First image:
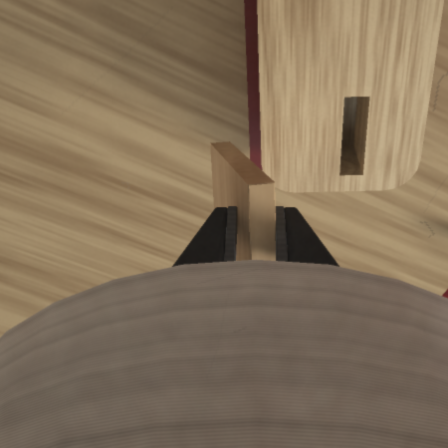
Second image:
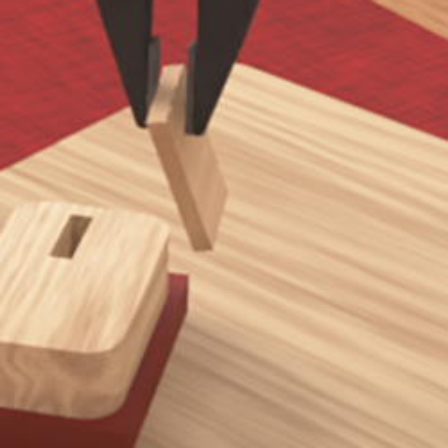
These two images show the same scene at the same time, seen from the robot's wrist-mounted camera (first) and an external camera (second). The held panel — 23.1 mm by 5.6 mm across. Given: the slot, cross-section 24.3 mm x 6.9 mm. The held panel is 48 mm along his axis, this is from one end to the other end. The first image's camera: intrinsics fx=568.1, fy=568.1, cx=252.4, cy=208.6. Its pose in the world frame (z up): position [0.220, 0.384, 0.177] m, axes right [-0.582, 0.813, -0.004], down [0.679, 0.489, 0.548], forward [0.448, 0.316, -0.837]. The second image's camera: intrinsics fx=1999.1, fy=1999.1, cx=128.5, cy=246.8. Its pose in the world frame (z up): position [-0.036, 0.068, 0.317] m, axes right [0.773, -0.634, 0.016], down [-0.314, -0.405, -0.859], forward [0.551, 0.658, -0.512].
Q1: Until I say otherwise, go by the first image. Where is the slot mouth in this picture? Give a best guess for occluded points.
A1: [354, 137]
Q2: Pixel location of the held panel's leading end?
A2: [222, 181]
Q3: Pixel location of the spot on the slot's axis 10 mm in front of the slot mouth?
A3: [359, 154]
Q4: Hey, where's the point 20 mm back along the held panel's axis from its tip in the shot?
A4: [236, 200]
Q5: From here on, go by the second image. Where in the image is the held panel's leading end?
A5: [211, 222]
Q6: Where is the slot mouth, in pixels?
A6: [71, 236]
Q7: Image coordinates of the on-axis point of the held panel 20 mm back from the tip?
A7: [192, 170]
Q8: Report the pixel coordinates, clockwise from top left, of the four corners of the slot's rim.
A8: [70, 213], [93, 216], [72, 259], [48, 256]
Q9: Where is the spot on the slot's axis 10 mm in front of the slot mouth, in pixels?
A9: [71, 205]
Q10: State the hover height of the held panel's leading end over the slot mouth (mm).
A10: 3.8
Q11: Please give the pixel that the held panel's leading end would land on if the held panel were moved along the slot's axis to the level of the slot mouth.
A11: [210, 234]
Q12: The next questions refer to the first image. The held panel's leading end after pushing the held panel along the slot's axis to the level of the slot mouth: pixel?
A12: [222, 175]
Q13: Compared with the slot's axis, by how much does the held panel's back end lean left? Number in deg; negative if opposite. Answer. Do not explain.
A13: -15
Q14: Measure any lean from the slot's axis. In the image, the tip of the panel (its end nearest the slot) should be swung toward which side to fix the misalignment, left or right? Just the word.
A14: right
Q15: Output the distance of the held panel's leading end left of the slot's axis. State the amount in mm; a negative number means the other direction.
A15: 38.4
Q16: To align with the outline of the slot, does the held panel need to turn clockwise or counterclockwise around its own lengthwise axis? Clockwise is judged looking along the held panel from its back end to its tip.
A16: Counterclockwise
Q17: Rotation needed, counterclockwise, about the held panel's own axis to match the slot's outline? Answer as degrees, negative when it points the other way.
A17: 2
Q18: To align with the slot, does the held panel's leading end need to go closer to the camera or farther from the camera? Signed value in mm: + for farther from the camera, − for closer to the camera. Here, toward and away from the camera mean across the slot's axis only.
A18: -7.7
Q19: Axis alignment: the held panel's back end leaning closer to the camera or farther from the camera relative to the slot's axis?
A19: Closer
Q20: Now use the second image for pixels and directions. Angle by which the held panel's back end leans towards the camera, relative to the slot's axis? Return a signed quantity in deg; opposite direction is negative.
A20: 13
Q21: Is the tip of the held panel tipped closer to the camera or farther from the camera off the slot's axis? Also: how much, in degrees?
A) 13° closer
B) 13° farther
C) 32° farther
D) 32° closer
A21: B
